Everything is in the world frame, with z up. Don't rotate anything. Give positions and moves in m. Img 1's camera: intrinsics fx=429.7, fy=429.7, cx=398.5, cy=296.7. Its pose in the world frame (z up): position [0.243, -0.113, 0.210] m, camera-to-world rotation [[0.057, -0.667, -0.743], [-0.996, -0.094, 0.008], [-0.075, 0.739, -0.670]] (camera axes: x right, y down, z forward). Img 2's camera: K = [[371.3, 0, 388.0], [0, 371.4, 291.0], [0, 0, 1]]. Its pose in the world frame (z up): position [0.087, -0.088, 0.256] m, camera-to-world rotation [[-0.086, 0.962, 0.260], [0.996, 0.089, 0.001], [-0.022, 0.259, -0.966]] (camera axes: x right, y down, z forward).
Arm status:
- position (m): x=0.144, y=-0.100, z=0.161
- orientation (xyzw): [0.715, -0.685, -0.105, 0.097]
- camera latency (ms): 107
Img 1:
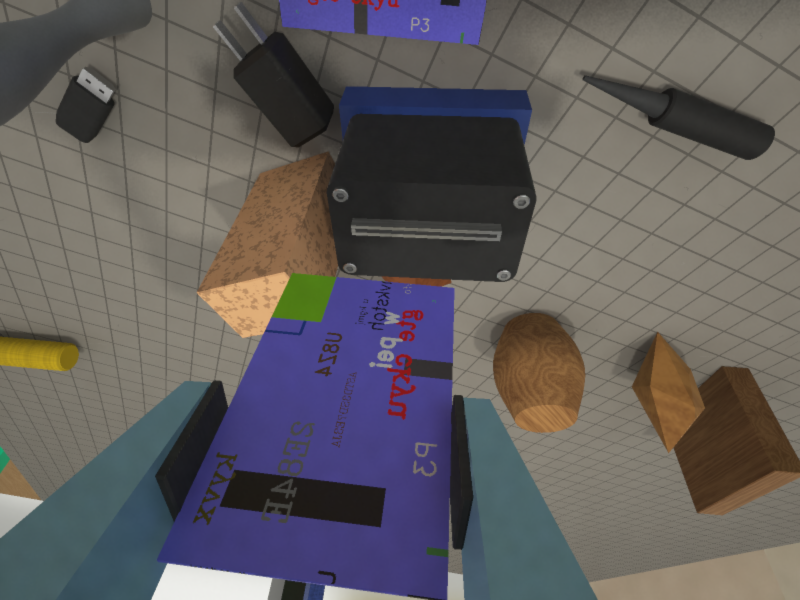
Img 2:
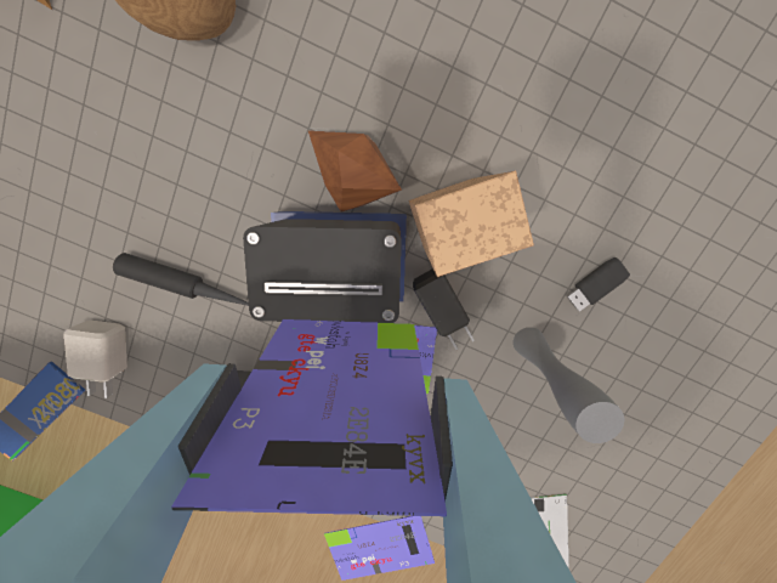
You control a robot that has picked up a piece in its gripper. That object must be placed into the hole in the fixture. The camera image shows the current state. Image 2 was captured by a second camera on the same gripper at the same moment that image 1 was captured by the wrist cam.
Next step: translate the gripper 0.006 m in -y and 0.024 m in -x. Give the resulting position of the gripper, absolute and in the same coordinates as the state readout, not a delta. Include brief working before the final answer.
Now at x=0.144, y=-0.100, z=0.161
Move by x=-0.024, y=-0.006, z=0.000
x: 0.144 - 0.024 = 0.120
y: -0.100 - 0.006 = -0.106
z: 0.161 + 0.000 = 0.161
Answer: x=0.120, y=-0.106, z=0.161

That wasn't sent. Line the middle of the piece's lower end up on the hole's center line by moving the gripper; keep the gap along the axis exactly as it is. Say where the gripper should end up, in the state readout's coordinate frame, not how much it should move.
x=0.140, y=-0.117, z=0.161
